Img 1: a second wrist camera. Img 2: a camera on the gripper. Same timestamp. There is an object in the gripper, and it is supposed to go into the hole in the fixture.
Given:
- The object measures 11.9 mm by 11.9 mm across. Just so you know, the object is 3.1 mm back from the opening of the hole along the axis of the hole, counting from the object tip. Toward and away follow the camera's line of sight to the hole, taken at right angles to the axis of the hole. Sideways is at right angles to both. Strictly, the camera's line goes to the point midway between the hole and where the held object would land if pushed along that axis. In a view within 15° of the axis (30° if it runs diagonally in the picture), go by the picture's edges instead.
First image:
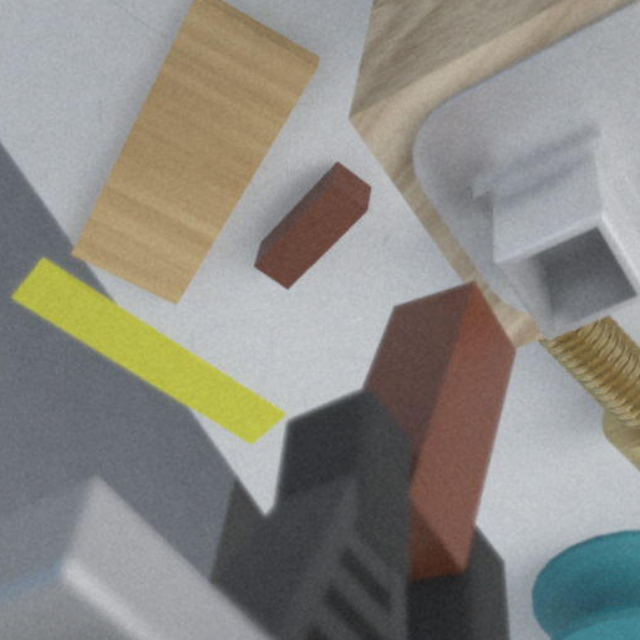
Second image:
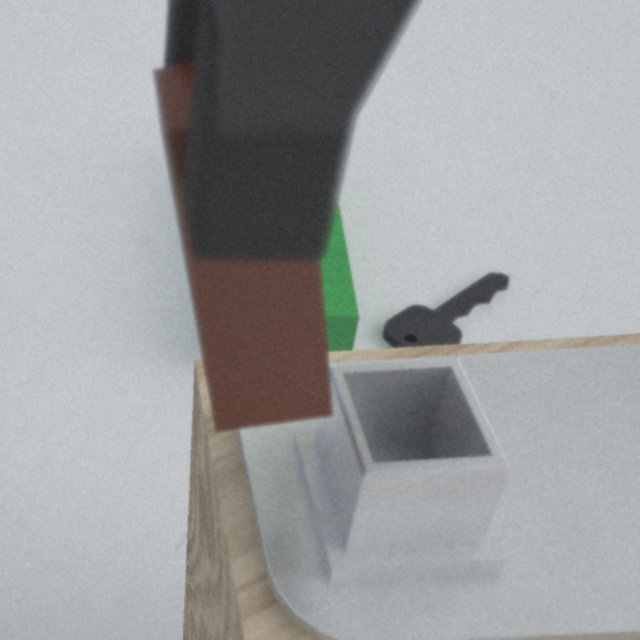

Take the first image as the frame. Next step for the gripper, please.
Swing the object's tail end 9.9° to the right, pivoting on its tip. Move the object 15 mm to the right and 5 mm toward the viewer. Then push it straight in.
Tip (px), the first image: (455, 328)
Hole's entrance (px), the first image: (573, 280)
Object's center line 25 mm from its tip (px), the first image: (411, 468)
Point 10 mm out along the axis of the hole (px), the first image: (579, 330)
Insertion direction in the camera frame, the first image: [0.08, -0.64, 0.76]
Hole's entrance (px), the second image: (414, 412)
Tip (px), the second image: (264, 382)
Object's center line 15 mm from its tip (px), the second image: (250, 274)
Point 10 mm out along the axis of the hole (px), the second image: (431, 347)
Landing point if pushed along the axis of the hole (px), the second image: (262, 401)
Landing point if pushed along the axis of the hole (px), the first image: (455, 313)
